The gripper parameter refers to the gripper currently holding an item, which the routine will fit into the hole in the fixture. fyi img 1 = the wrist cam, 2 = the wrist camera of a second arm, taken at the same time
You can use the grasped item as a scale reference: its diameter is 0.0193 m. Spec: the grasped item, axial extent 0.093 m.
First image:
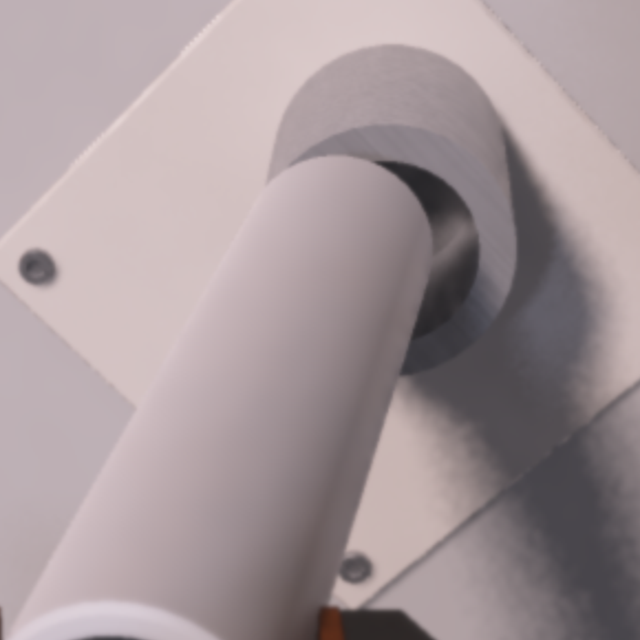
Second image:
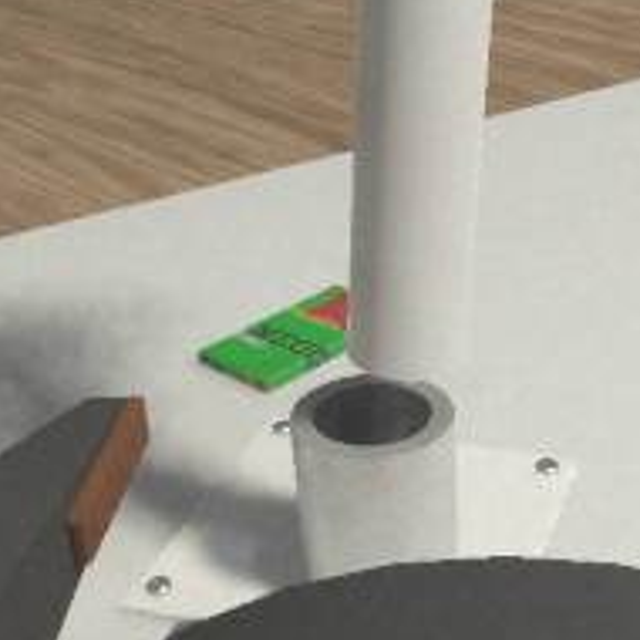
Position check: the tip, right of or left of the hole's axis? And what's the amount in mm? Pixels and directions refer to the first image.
4.8 mm left
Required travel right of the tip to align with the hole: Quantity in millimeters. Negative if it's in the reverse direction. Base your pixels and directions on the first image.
4.8
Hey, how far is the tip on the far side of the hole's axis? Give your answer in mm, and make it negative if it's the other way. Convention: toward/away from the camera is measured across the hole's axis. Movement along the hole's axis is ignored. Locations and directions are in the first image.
-4.5
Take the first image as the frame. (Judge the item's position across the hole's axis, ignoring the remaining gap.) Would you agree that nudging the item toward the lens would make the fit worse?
Yes
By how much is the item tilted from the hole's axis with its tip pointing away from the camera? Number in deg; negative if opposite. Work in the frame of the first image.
-0.6
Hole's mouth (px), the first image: (383, 255)
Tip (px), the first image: (337, 249)
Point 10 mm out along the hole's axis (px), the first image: (382, 287)
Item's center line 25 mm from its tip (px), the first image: (298, 340)
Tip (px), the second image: (405, 354)
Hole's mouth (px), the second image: (372, 413)
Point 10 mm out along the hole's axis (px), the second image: (368, 362)
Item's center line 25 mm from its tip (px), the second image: (413, 209)
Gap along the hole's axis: 12.5 mm
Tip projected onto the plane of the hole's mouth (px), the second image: (408, 419)
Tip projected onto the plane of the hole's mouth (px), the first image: (341, 211)
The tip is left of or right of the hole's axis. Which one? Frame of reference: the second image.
Right
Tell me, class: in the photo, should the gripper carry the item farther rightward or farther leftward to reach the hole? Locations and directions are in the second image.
It should carry it farther leftward.
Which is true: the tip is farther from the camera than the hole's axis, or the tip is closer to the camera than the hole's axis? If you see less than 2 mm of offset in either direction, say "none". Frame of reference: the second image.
Closer
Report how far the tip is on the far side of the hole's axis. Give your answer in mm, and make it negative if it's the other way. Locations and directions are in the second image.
-2.5
